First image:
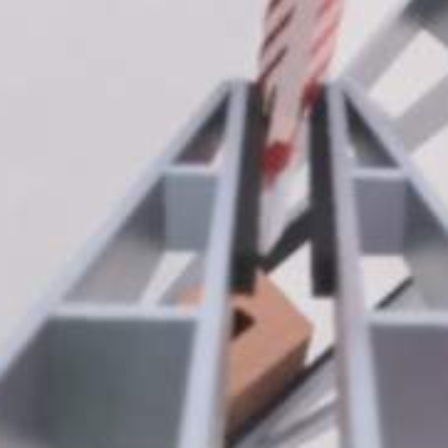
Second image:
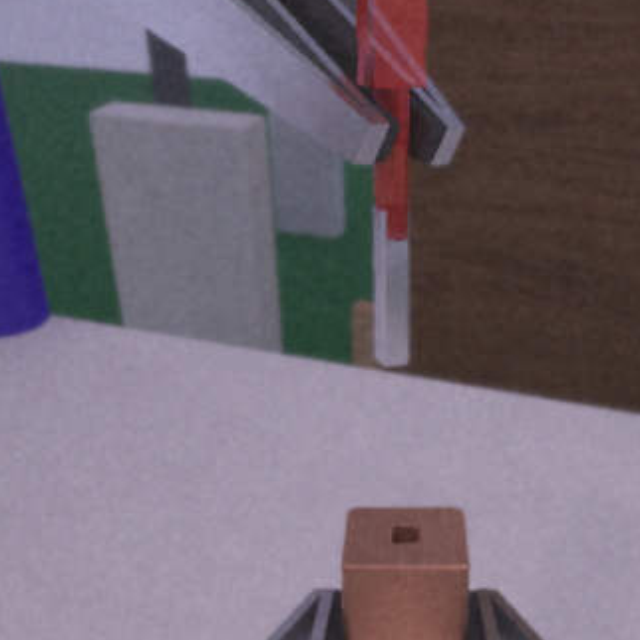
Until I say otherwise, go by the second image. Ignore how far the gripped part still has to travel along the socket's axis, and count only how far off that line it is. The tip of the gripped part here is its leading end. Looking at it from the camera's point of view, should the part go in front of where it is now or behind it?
behind

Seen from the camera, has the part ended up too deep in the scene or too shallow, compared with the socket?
Too shallow

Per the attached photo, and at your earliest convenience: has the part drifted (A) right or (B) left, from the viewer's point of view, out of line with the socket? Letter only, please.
B
